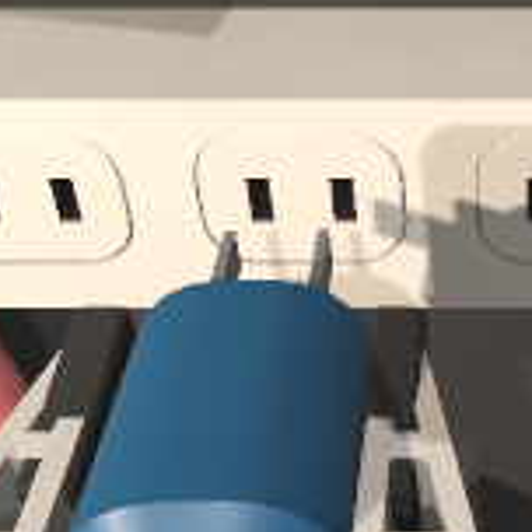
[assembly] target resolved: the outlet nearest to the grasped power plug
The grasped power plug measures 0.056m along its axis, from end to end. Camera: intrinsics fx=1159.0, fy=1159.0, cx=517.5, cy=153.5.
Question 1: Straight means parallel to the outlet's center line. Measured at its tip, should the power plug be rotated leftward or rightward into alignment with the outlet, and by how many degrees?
Rightward, 2°
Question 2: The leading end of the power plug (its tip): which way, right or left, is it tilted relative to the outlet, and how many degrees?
Left, 2°
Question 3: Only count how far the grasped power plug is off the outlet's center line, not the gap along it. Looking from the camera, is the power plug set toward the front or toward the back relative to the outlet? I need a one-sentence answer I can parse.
It is set toward the front.
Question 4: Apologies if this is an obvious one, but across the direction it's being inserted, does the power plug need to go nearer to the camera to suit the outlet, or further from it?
further
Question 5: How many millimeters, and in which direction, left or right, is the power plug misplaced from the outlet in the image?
1 mm, left
